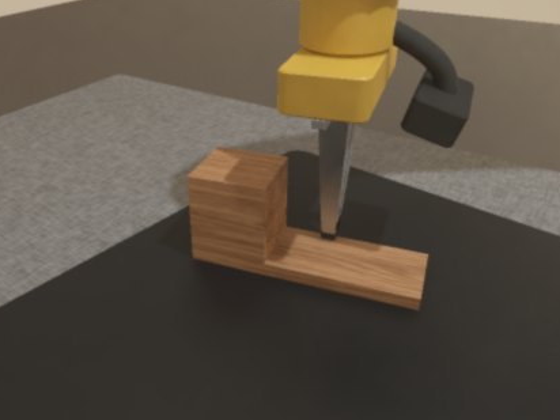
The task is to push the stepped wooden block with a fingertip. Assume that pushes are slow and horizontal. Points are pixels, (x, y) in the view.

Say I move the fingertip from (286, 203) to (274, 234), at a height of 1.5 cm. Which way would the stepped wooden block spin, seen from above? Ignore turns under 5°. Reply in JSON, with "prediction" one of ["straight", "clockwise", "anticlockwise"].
{"prediction": "clockwise"}
